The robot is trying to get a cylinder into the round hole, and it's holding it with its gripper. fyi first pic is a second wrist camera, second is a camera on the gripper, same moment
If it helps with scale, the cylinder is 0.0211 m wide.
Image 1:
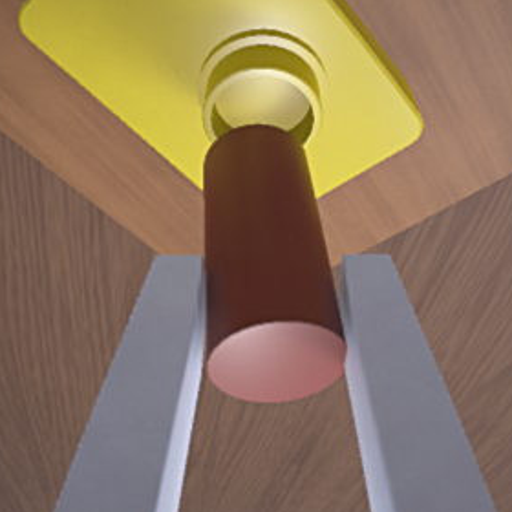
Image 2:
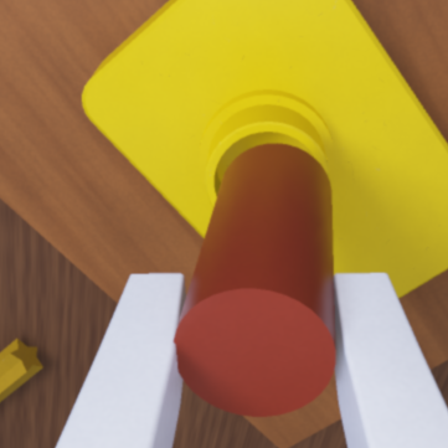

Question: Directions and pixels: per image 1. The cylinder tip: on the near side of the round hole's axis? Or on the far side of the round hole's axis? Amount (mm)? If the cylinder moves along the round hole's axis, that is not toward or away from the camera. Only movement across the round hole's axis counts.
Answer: Far side, 3.1 mm
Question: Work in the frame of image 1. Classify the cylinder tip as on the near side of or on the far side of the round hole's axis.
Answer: Far side
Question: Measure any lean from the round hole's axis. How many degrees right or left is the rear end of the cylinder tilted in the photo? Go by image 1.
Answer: 5° right.
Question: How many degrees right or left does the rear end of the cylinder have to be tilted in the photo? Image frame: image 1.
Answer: 5° left.
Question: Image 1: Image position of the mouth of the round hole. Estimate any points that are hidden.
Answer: (262, 120)
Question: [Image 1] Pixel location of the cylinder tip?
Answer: (255, 167)
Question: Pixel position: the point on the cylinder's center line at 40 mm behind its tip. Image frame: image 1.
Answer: (273, 324)
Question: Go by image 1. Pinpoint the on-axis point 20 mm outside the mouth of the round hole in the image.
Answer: (261, 178)
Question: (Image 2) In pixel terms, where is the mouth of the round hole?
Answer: (267, 183)
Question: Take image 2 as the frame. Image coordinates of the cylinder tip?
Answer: (275, 196)
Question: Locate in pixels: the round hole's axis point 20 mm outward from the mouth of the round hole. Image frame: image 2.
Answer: (269, 229)
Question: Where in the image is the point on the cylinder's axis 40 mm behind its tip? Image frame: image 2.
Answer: (258, 321)
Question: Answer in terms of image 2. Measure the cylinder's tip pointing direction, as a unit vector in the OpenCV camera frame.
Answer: [0.08, -0.55, 0.83]
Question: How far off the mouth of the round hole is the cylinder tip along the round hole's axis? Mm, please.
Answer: 12.6 mm
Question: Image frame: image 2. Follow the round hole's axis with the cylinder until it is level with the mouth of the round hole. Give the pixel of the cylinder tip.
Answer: (274, 169)
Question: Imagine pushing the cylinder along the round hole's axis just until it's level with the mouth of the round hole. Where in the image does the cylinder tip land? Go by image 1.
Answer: (256, 132)
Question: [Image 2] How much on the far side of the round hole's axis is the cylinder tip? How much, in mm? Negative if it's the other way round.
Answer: -3.0
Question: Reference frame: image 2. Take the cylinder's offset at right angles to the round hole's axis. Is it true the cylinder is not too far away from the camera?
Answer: Yes
